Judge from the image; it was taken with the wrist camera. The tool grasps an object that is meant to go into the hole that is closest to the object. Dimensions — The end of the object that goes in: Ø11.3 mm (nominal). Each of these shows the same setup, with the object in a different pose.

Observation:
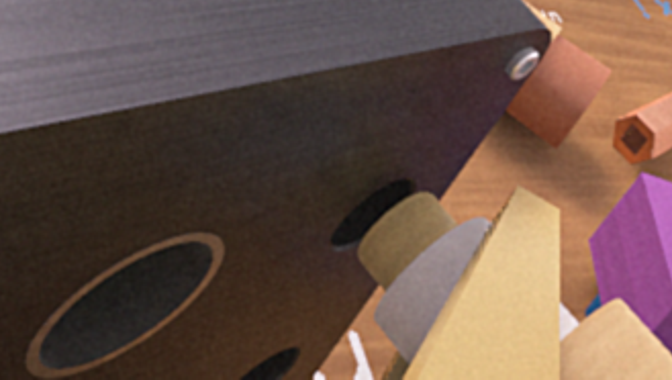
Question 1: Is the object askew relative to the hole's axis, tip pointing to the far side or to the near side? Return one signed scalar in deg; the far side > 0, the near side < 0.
-1

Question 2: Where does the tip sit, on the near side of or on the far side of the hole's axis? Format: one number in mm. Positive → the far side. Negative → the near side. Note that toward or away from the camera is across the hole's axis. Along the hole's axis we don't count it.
+1.2
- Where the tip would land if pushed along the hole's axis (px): (383, 210)

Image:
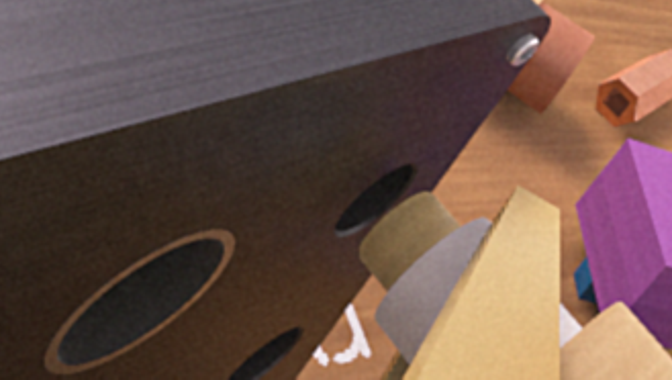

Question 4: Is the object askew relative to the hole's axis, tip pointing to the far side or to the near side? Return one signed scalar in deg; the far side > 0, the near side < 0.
0

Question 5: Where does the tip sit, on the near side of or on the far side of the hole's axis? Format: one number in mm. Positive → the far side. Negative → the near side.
0.0
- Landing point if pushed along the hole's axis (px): (376, 200)

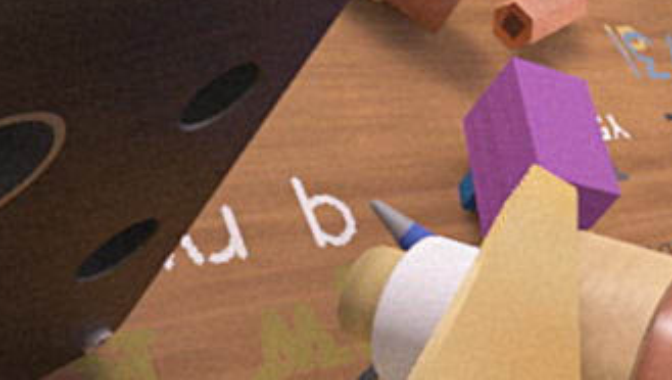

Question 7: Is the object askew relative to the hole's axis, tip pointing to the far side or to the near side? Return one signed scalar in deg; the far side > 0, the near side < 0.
+24

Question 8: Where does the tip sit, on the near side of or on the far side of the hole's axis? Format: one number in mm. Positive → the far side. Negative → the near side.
+2.6
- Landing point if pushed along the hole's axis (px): (217, 108)

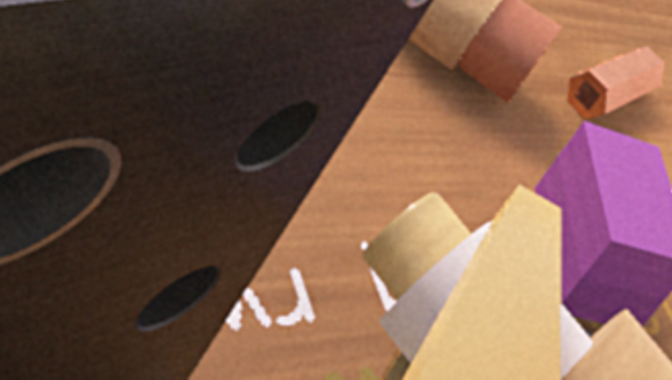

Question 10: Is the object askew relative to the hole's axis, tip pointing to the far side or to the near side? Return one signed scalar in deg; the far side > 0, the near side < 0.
-11

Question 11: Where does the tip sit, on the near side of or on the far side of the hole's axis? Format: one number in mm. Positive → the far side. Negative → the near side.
-3.9
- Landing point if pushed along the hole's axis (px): (303, 102)
